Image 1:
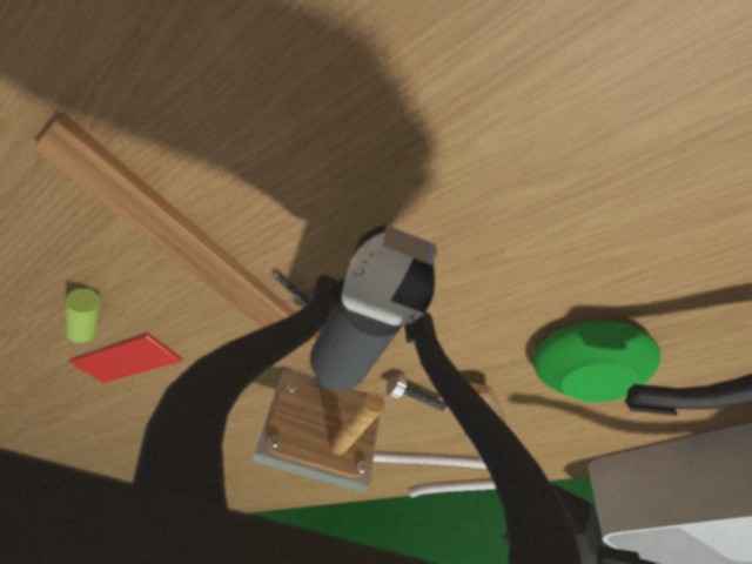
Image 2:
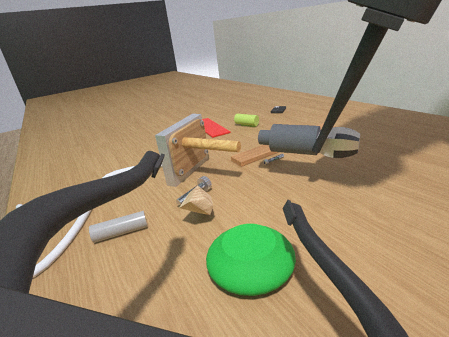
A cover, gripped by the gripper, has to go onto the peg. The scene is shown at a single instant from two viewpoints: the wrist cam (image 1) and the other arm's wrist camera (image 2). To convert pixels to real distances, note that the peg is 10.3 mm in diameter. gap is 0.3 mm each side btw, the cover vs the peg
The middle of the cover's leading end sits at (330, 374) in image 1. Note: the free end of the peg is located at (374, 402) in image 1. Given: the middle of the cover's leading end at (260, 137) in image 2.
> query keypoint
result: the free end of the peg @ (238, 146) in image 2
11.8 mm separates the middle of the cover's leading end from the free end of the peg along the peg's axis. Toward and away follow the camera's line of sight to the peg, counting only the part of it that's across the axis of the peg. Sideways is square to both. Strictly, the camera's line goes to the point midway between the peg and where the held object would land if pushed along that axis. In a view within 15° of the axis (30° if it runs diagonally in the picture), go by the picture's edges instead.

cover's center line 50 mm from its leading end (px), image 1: (368, 312)
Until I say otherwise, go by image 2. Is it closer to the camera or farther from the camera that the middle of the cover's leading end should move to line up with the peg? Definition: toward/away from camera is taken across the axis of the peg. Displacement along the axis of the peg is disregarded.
closer
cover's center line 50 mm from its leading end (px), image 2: (312, 140)
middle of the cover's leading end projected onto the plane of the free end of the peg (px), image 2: (249, 136)
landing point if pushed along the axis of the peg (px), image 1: (323, 386)
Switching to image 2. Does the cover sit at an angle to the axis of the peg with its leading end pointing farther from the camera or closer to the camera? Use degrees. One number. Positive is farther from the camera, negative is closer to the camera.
0
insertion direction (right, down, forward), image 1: [-0.35, 0.62, 0.70]
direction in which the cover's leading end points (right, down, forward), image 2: [-0.89, -0.11, 0.44]
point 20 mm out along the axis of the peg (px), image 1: (390, 383)
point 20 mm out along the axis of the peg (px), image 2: (259, 148)
